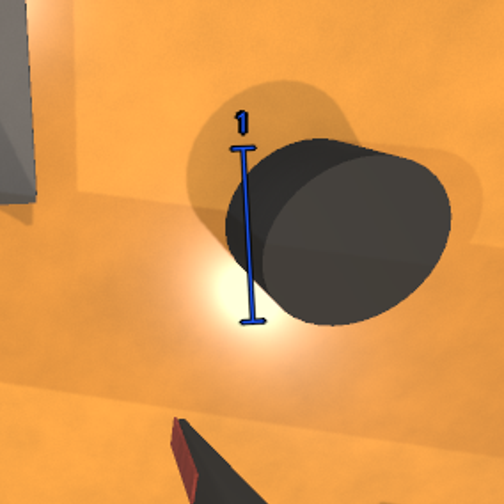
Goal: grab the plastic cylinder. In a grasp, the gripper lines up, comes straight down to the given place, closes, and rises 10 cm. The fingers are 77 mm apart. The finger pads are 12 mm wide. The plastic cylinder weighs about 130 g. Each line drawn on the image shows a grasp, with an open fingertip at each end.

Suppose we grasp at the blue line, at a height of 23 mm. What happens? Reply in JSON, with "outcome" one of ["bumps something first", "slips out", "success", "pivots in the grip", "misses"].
{"outcome": "slips out"}
